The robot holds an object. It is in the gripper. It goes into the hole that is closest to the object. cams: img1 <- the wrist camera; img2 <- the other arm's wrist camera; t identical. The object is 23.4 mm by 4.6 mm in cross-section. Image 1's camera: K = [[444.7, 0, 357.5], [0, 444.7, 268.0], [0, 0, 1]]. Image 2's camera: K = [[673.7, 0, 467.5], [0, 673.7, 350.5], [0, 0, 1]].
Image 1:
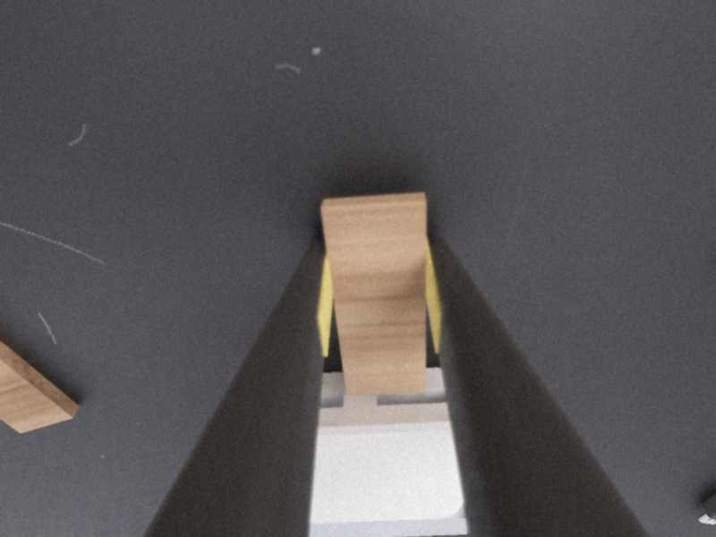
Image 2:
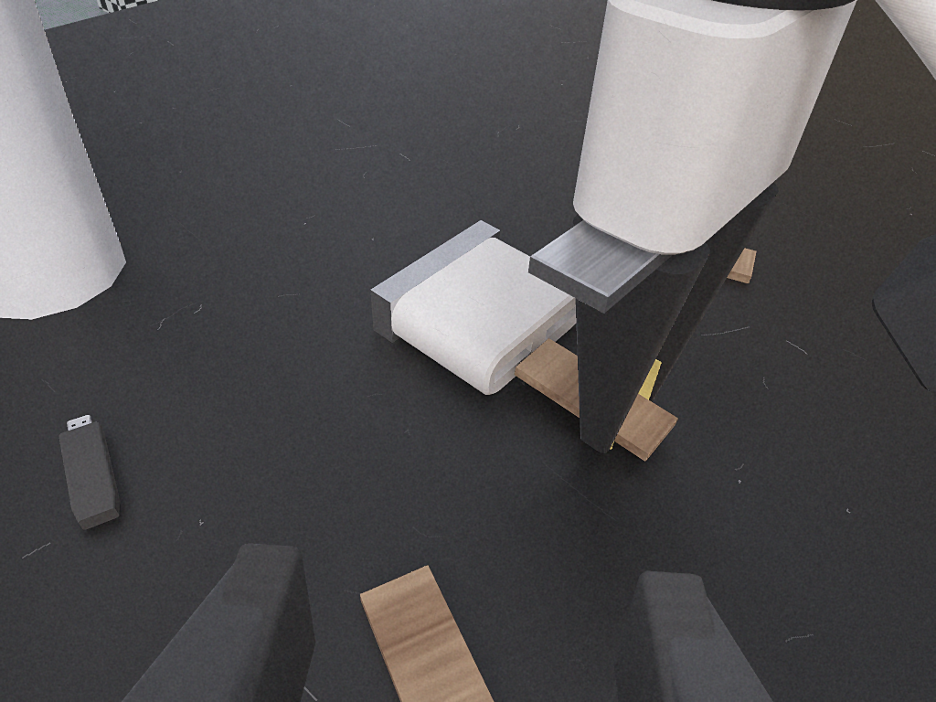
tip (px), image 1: [385, 388]
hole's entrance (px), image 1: [417, 396]
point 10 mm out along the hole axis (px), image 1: [417, 373]
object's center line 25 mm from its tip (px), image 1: [381, 325]
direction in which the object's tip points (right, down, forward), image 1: [0.08, 0.83, 0.54]
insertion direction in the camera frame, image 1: [0.07, 0.81, 0.58]
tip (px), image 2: [531, 355]
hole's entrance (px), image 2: [513, 362]
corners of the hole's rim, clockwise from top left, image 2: [495, 373], [532, 342], [530, 352], [494, 383]
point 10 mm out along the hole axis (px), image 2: [533, 374]
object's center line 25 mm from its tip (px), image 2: [581, 387]
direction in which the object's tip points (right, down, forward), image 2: [-0.76, -0.51, 0.40]
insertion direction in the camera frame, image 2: [-0.75, -0.49, 0.44]
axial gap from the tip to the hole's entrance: 0.23 cm
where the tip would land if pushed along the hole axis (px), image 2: [527, 353]
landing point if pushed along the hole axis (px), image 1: [386, 393]

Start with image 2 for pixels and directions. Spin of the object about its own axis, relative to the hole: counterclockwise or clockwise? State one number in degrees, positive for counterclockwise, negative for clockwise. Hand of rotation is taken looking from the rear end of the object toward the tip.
-1

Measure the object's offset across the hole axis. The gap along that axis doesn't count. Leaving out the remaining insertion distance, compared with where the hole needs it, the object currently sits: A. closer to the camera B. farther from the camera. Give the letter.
B

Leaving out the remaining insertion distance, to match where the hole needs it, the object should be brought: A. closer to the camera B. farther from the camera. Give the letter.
A

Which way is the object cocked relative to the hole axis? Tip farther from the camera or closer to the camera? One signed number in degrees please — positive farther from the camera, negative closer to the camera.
-2

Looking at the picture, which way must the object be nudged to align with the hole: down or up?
Down

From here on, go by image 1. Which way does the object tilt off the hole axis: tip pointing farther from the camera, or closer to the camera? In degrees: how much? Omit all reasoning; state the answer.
2° closer

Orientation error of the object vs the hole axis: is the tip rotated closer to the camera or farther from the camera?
closer
